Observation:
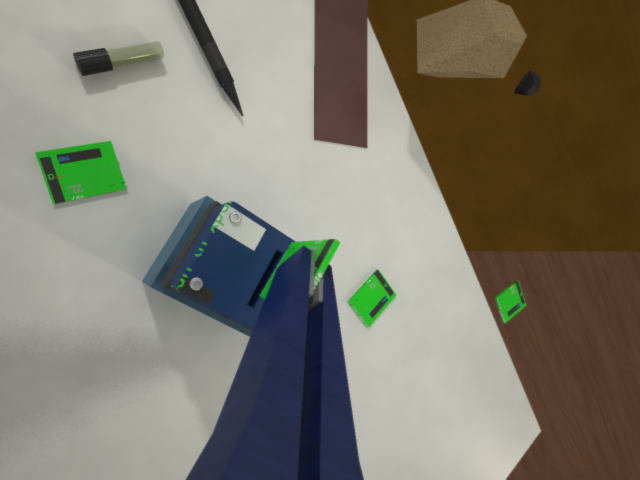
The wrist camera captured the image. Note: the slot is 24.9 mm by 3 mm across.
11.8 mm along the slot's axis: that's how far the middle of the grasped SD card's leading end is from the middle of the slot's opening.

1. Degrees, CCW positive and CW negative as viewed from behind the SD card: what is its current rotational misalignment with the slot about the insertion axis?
-4°
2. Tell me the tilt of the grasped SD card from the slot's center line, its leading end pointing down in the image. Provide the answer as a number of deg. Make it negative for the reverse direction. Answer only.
1
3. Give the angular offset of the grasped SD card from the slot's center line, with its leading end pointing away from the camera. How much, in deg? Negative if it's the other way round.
-1
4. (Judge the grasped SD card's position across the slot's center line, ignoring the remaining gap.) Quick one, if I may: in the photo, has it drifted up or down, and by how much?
Up, 4 mm
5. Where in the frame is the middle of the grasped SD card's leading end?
x=278, y=269
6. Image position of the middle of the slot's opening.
x=265, y=278
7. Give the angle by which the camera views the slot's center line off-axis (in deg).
22
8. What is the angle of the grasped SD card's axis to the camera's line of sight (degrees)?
24
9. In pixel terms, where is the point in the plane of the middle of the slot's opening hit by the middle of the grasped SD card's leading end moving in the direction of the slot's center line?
x=266, y=268
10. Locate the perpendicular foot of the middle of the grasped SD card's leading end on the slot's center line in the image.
x=277, y=280
